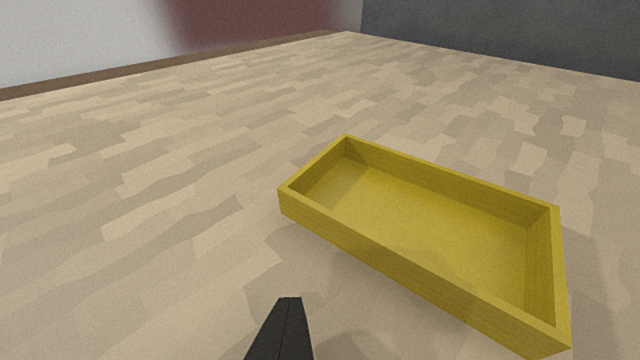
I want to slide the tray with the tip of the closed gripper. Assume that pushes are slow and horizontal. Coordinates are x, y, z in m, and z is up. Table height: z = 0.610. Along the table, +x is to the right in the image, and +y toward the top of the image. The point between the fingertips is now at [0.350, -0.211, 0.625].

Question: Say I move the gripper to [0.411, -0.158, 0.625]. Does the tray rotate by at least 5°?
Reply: No

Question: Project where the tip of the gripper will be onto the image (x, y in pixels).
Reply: [411, 207]
